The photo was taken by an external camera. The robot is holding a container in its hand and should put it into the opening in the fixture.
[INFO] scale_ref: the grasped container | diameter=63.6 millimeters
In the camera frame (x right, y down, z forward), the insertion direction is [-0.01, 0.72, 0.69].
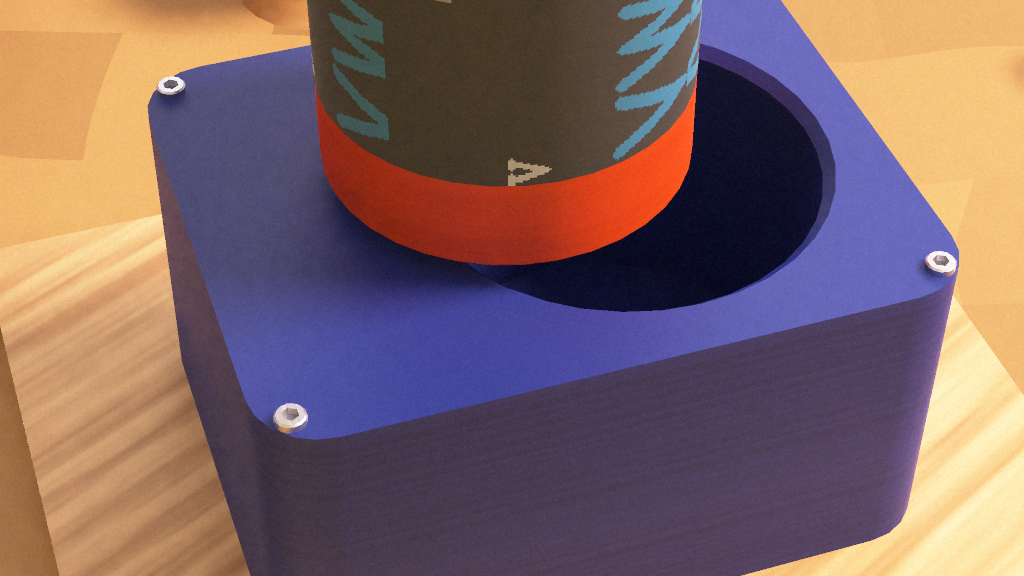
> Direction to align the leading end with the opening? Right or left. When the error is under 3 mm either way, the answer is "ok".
Right
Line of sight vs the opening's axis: 49.9°
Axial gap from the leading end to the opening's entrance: 0.27 cm
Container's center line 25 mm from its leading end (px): (505, 30)
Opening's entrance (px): (618, 160)

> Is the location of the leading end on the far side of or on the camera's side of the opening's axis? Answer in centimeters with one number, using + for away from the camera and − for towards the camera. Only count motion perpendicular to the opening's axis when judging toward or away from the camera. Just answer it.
-0.09

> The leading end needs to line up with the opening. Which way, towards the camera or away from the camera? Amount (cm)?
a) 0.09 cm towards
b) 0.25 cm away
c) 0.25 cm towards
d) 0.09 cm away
d
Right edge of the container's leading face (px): (679, 151)
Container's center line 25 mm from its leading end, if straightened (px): (507, 30)
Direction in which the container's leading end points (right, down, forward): [0.01, 0.73, 0.69]
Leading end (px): (506, 147)
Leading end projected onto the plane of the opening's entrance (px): (506, 160)
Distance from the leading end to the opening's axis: 1.94 cm
